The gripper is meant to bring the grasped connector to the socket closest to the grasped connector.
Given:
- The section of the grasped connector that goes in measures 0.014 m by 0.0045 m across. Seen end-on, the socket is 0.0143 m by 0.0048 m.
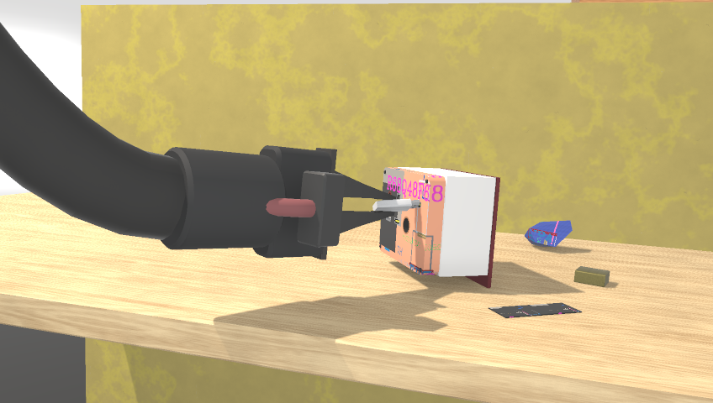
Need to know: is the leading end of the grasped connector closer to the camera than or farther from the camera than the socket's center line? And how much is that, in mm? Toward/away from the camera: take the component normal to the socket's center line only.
Can't tell exactly from this view: probably between 8 mm closer and 3 mm farther. A closer look or another angle would help.
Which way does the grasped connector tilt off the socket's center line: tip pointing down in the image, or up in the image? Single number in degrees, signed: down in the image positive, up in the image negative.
-3
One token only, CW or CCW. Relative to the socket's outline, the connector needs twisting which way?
CW
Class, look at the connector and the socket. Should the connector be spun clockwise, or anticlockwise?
clockwise
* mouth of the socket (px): [417, 204]
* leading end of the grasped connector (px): [417, 204]
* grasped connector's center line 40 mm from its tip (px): [379, 206]
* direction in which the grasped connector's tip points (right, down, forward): [0.95, -0.05, 0.29]
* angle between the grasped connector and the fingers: 23°
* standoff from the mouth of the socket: 0 mm
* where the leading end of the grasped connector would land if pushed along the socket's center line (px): [417, 204]
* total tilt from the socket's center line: 4°
